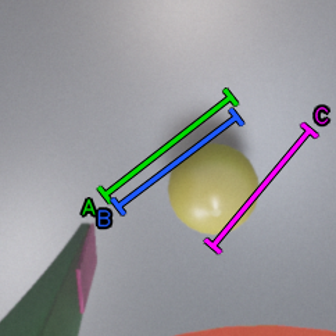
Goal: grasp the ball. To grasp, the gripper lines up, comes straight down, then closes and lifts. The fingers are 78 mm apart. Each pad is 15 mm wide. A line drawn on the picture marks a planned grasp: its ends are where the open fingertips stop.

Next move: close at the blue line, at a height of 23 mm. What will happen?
It slips out as the fingers close.
